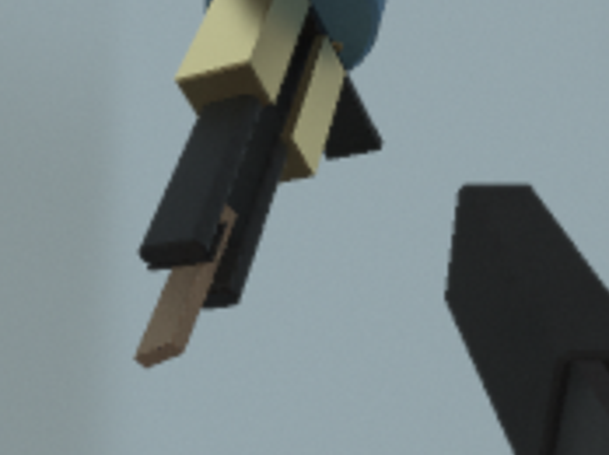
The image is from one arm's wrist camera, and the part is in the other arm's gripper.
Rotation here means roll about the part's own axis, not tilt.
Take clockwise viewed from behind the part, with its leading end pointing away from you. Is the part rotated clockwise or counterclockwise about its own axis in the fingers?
clockwise
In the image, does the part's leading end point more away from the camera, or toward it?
toward
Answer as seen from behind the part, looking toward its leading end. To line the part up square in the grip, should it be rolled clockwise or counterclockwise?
counterclockwise
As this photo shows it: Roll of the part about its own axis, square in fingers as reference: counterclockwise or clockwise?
counterclockwise
